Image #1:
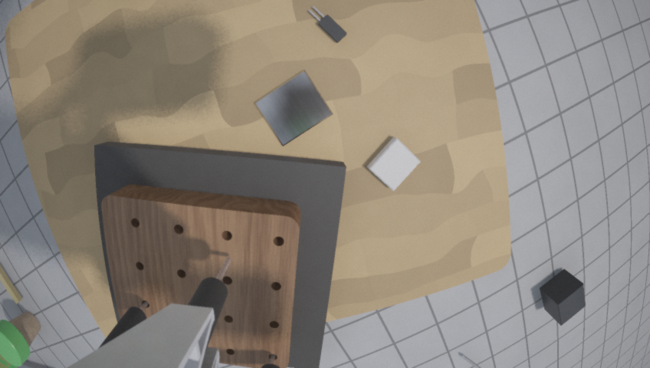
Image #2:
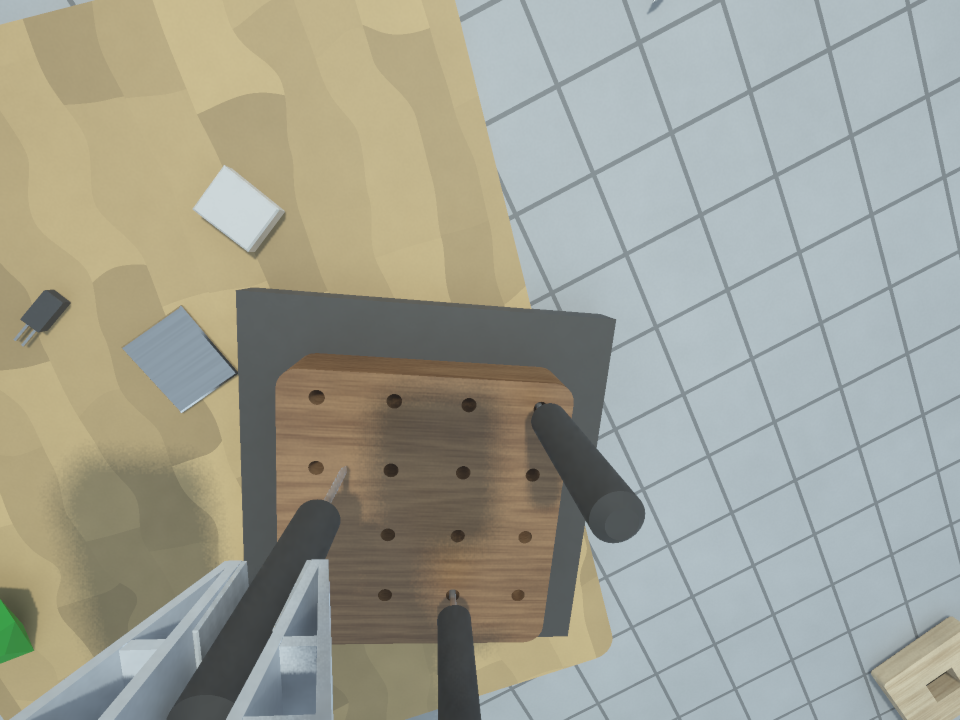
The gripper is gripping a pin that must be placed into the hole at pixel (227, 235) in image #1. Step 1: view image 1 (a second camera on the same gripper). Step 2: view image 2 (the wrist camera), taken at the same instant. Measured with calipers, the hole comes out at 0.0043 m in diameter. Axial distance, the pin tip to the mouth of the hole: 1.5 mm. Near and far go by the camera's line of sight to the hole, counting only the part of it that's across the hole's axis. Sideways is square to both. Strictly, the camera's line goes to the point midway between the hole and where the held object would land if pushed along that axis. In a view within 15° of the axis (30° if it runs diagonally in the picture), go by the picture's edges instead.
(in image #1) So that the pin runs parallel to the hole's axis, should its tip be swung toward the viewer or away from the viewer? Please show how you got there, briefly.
Tip at (229, 256)
30 mm back along its center line: (211, 294)
If it were straight, that would be at (210, 297)
The difference has a component of 3.1 px toward the viewer
At about 2.37 px/mm, that's 3.1 / 2.37 = 1.3 mm
Its tail end leans asin(1.3 / 30) = 2° that way, so its tip points away from the viewer
Answer: toward

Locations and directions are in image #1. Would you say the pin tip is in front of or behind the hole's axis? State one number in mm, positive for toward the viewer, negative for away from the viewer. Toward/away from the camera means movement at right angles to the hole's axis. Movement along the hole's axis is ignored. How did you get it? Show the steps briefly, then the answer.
Image #1: tip at (229, 256), hole at (227, 235)
Image #2: tip at (346, 466), hole at (316, 467)
Let g be the gap along the axis, d the offset away from image #1's camera, and s the offset to the right in image #1
s ≈ 5.1 mm
In image #1 it looks 6.7 mm out along the axis: 0.46 g + 0.89 d - 0.04 s = 6.7
In image #2 it looks 7.0 mm across the axis (right is positive): 1.0 d = 7.0
Solving: g = 1.5 mm, d = 7.0 mm
Answer: -7.0

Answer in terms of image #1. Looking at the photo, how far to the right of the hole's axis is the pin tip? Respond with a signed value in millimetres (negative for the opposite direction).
5.1
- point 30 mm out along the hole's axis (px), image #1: (205, 271)
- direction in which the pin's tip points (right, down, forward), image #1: [-0.06, -0.20, 0.98]
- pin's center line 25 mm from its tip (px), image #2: (321, 513)
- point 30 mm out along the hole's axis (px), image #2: (281, 530)
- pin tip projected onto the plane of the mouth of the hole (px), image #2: (347, 463)
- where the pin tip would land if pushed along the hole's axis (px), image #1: (230, 255)
